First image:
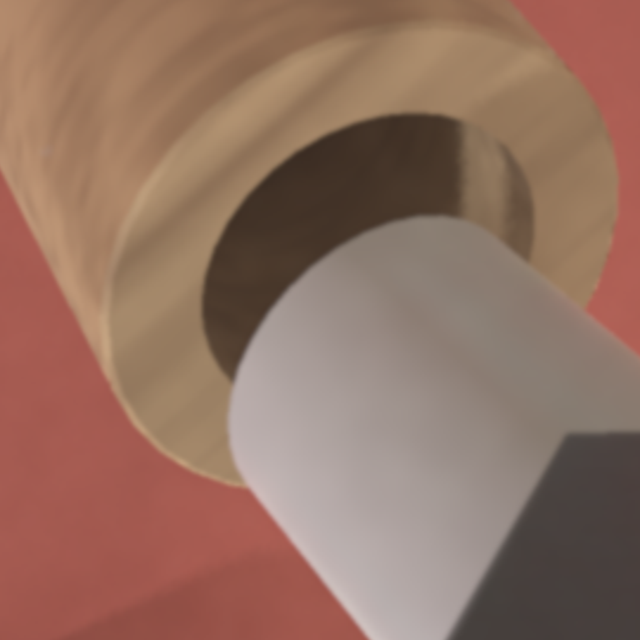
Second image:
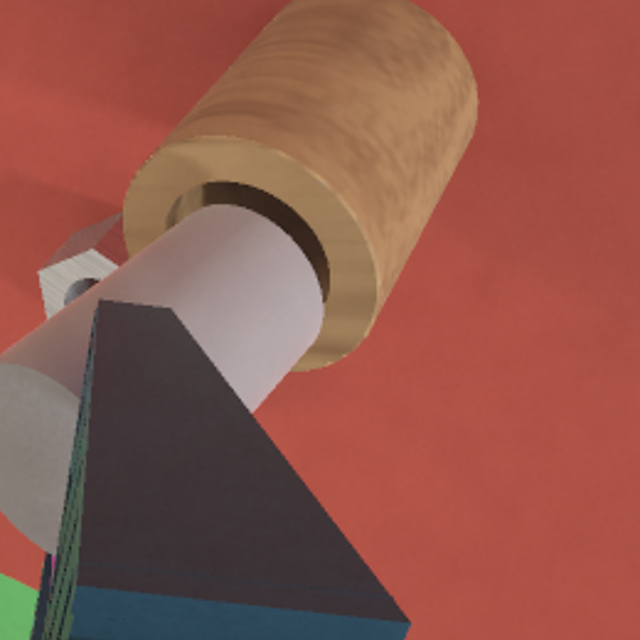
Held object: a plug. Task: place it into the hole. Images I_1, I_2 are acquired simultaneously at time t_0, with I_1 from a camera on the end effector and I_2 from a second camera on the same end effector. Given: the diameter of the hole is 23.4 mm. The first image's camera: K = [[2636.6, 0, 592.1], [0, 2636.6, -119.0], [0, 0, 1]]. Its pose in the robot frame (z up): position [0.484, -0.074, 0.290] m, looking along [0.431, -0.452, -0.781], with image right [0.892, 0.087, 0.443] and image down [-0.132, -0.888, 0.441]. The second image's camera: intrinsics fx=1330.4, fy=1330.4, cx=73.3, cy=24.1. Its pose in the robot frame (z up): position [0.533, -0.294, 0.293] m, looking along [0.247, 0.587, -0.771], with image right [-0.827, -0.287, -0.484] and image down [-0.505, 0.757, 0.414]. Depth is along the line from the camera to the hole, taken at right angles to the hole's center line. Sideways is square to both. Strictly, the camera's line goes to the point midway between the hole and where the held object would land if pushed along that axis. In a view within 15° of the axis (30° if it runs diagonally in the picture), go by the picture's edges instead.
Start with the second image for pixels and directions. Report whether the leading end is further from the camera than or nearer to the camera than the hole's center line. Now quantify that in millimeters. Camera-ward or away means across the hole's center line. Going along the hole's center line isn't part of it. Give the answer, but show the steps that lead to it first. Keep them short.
The second image: leading end at (245, 283), hole at (244, 258)
The first image: leading end at (381, 368), hole at (372, 267)
Let g be the gap along the axis, d the offset away from the second image's camera, and s the offset to the right in the second image
s ≈ 1.8 mm
In the second image it looks 2.4 mm out along the axis: 0.67 g + 0.74 d - 0.01 s = 2.4
In the first image it looks 5.5 mm out along the axis: 0.67 g - 0.62 d - 0.41 s = 5.5
Solving: g = 6.7 mm, d = -2.8 mm
Answer: Nearer, 2.8 mm
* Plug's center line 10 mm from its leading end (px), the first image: (467, 455)
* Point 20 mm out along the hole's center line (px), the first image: (500, 454)
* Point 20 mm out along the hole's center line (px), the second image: (180, 351)
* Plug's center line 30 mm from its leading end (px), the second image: (102, 415)
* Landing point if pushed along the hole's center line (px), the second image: (265, 253)
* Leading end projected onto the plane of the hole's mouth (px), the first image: (342, 307)
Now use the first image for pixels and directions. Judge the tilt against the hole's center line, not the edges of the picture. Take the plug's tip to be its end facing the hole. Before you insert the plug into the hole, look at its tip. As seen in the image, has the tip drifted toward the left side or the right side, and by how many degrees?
The left side, 8 degrees
